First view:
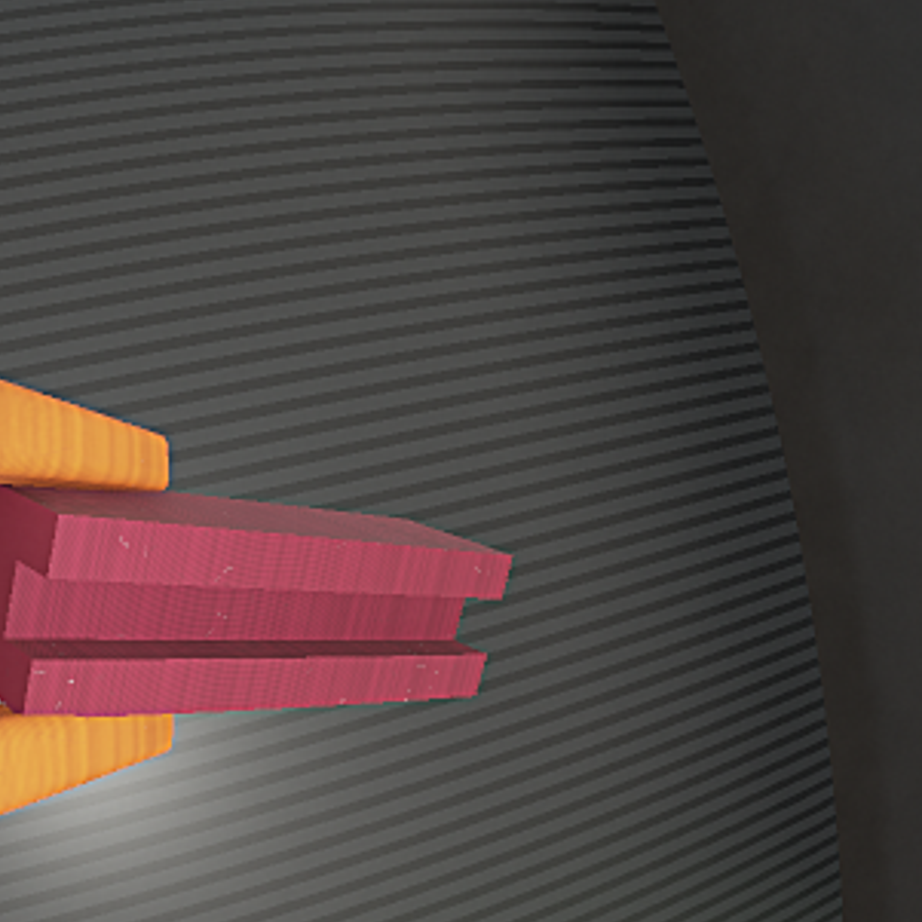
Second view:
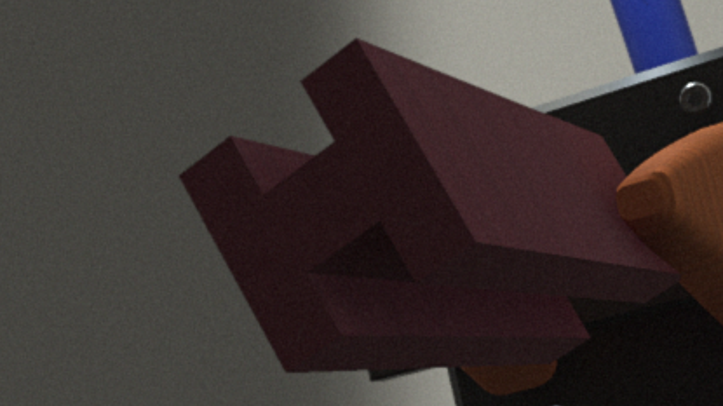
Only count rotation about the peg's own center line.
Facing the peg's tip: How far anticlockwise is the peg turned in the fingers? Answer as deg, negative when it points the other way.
17.7
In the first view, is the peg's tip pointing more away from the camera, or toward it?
away
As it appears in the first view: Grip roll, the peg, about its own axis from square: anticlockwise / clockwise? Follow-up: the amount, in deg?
17.7° clockwise
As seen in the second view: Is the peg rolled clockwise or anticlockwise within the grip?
anticlockwise
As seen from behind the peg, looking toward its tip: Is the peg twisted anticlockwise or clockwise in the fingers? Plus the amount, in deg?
17.7° clockwise
